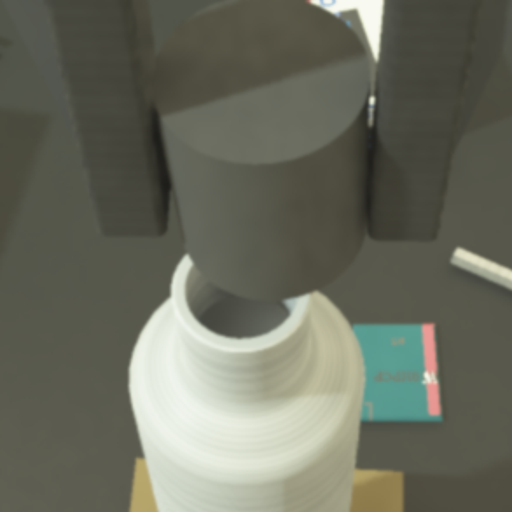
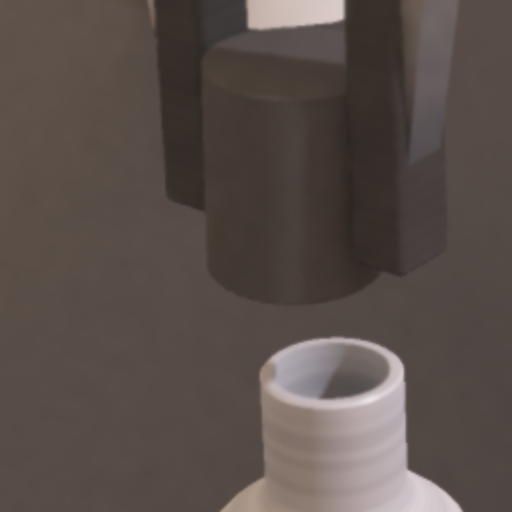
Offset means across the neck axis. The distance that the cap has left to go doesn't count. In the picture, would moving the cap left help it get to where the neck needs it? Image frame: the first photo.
Yes
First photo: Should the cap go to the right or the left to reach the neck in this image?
The left
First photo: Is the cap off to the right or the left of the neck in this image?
The right
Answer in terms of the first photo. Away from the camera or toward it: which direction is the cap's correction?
Toward the camera.
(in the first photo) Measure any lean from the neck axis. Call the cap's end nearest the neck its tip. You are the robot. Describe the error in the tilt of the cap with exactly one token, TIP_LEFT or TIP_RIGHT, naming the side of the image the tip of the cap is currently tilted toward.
TIP_RIGHT
